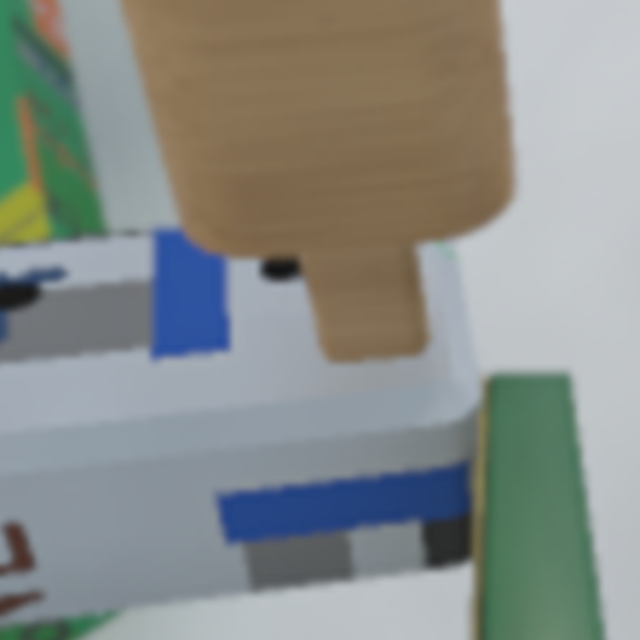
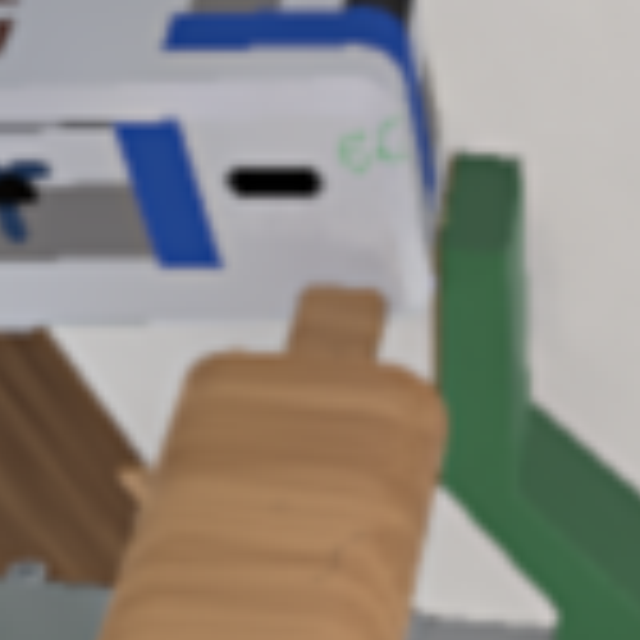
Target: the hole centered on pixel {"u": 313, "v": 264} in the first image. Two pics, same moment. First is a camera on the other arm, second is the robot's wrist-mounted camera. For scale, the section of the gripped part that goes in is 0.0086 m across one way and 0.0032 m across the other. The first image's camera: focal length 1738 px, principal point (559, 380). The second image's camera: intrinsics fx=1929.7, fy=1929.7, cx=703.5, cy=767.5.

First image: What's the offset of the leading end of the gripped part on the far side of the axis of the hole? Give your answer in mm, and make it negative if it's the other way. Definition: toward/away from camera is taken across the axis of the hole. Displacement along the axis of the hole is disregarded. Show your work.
The first image: tip at (376, 346), hole at (313, 264)
The second image: tip at (345, 299), hole at (274, 182)
Let g be the gap along the axis, d the offset away from the first image's camera, and s the offset to the right in the first image
s ≈ 4.2 mm
In the first image it looks -6.8 mm out along the axis: 0.77 g + 0.64 d - 0.01 s = -6.8
In the second image it looks 8.5 mm out along the axis: 0.62 g - 0.72 d - 0.32 s = 8.5
Solving: g = 1.5 mm, d = -12.4 mm
Answer: -12.4
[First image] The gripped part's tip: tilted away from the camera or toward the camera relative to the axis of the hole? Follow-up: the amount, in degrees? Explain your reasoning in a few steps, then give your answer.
Tip at (376, 346)
20 mm back along its center line: (338, 136)
If it were straight, that would be at (353, 134)
The difference has a component of 0.5 px toward the camera
At about 8.67 px/mm, that's 0.5 / 8.67 = 0.1 mm
Its tail end leans asin(0.1 / 20) = 0° that way
Answer: 0°
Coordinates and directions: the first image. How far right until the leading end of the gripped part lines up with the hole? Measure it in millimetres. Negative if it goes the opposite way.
-4.2
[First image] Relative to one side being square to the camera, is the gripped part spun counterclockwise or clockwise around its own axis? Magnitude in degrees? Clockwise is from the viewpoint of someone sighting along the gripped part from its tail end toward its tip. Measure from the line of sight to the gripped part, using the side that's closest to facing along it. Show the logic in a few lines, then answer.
Across its tip, its midline runs from (323, 351) to (428, 342)
Square to the camera, that would run from (323, 355) to (428, 337)
So it's rolled about 7° clockwise
Answer: clockwise, 7°
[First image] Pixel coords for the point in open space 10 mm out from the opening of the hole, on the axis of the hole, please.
(299, 167)
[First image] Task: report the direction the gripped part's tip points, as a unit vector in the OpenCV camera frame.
[0.05, 0.71, 0.71]
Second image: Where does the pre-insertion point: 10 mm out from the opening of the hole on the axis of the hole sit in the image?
(257, 252)
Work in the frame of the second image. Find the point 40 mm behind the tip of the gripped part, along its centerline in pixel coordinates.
(261, 616)
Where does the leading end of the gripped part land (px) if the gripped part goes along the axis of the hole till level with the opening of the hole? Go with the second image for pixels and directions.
(347, 289)
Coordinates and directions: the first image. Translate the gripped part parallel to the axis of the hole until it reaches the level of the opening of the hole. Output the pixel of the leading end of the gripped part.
(377, 360)
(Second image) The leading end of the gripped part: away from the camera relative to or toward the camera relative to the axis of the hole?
away
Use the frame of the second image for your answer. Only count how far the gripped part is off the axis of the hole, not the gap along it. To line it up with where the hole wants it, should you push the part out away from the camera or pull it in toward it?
Pull in
